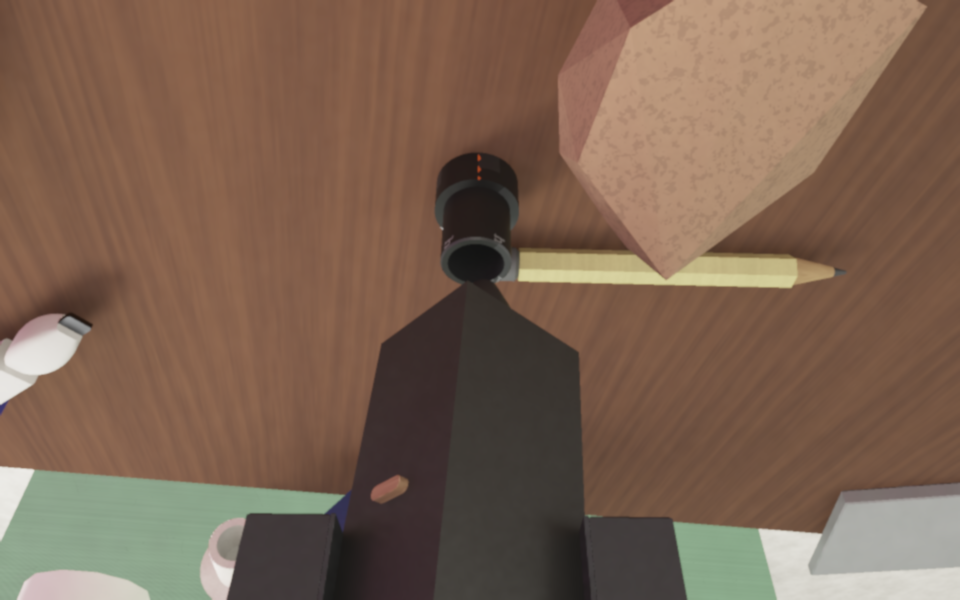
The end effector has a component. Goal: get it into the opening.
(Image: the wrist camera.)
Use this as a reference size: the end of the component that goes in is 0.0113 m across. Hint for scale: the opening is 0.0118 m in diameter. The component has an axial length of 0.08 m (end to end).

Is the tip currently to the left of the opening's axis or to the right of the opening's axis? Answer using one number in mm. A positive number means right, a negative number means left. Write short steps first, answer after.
Tip at [484, 288], opening at [476, 264]
Gap along the axis ≈ 7.0 mm
Pushed straight in, it lands at [484, 263]
Its miss has a component of 8.4 px right
Scale that way ≈ 4.82 px/mm
Offset = 8.4 / 4.82 = 1.7 mm
Answer: +1.7
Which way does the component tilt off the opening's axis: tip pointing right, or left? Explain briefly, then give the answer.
Tip at [484, 288]
50 mm back along its center line: [463, 531]
If it were straight, that would be at [483, 532]
The difference has a component of 19.2 px left
At about 6.56 px/mm, that's 19.2 / 6.56 = 2.9 mm
Its back end leans asin(2.9 / 50) = 3° that way, so its tip points right
Answer: right
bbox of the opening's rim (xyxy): [447, 243, 504, 283]
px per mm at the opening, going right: 4.8
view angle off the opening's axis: 46°
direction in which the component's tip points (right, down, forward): [0.07, -0.75, 0.66]
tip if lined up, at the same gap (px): [475, 289]
